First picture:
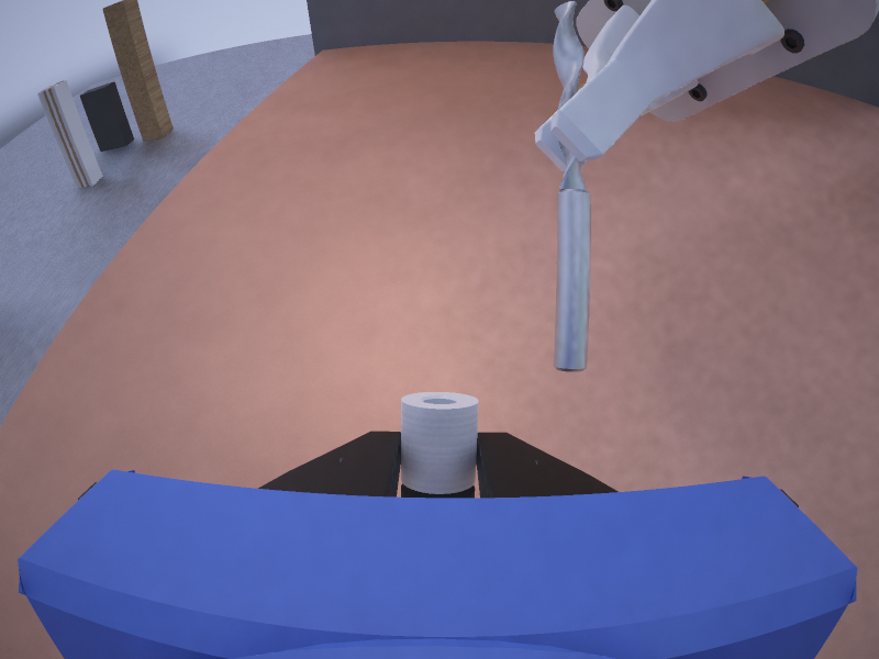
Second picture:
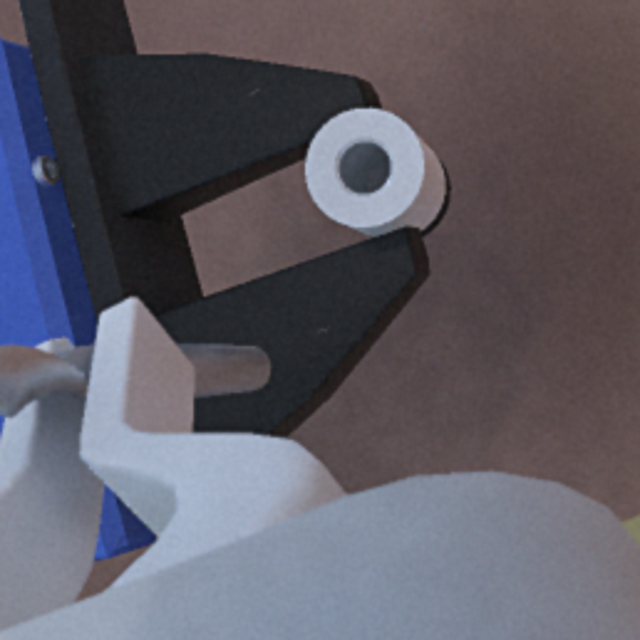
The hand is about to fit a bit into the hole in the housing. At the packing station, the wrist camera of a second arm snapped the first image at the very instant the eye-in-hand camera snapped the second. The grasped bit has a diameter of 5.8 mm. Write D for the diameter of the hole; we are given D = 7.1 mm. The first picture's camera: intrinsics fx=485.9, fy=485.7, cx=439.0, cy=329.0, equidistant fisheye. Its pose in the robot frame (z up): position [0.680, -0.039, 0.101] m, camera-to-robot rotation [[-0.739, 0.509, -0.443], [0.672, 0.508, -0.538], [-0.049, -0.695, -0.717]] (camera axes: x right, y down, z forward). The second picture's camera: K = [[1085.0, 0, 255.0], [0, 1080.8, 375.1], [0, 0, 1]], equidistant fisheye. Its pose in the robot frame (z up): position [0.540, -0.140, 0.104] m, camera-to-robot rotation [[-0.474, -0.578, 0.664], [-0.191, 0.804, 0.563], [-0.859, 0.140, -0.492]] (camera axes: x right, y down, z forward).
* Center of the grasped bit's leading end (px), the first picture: (569, 369)
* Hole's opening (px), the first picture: (439, 399)
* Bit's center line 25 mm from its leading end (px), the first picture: (574, 222)
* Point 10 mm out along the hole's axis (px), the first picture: (440, 352)
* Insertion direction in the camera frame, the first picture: [-0.02, 1.00, 0.08]
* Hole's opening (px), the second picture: (363, 167)
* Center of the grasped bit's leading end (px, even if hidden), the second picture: (250, 368)
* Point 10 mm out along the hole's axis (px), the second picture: (345, 154)
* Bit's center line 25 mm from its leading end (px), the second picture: (171, 372)
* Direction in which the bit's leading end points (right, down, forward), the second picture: [0.32, -0.02, 0.95]
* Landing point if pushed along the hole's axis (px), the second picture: (274, 366)
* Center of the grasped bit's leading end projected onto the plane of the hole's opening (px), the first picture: (566, 425)

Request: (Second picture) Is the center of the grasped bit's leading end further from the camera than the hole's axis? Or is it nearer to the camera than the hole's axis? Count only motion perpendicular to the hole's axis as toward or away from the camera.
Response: Further

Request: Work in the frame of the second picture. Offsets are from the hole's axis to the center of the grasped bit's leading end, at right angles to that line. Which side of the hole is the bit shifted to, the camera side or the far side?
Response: The far side, 5 mm.

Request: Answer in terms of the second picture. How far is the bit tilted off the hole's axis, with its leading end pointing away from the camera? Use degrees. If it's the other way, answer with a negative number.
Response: 0

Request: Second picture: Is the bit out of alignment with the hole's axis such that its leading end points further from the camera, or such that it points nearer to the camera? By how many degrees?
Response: 0 deg

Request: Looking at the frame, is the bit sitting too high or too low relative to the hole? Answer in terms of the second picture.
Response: Too low

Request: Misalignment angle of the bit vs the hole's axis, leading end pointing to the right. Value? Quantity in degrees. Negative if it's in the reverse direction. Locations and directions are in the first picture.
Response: 0
